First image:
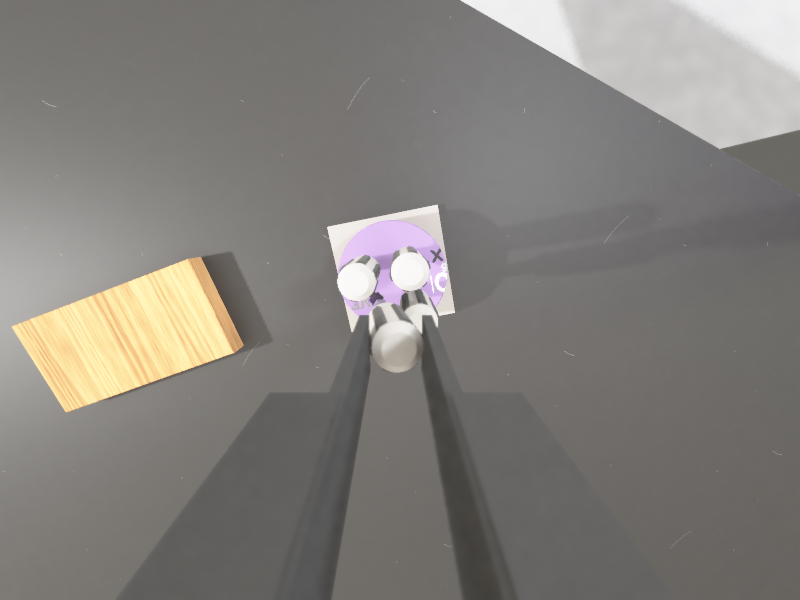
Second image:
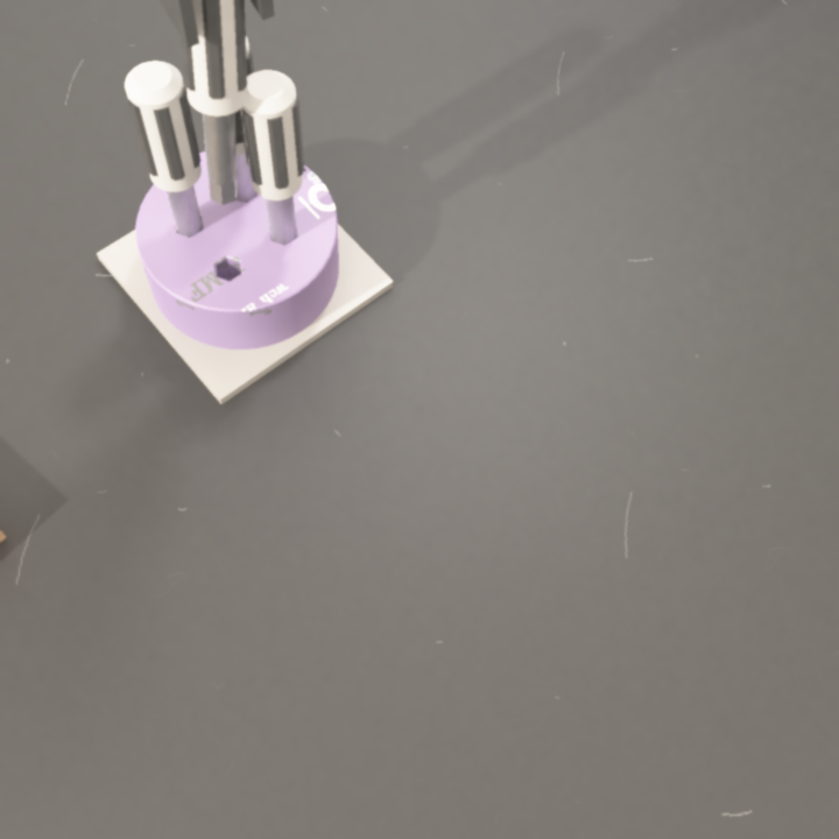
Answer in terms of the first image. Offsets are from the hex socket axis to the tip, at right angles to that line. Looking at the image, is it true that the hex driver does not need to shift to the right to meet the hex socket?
Yes
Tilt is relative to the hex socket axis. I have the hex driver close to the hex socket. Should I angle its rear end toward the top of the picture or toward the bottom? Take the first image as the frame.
Bottom
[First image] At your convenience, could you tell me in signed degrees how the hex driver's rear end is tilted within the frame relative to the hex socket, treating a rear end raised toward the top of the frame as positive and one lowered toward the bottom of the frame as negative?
+4°
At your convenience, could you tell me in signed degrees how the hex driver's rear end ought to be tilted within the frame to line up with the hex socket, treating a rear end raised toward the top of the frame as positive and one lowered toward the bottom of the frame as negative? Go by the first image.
-4°
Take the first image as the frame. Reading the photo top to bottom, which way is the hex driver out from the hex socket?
Toward the top
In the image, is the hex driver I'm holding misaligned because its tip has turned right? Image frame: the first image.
No
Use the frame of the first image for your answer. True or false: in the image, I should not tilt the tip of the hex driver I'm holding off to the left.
True
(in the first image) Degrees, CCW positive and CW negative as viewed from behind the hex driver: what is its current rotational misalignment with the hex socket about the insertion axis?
-11°
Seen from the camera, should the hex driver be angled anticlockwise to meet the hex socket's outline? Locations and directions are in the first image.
Yes
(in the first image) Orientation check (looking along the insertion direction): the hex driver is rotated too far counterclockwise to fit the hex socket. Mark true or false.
False
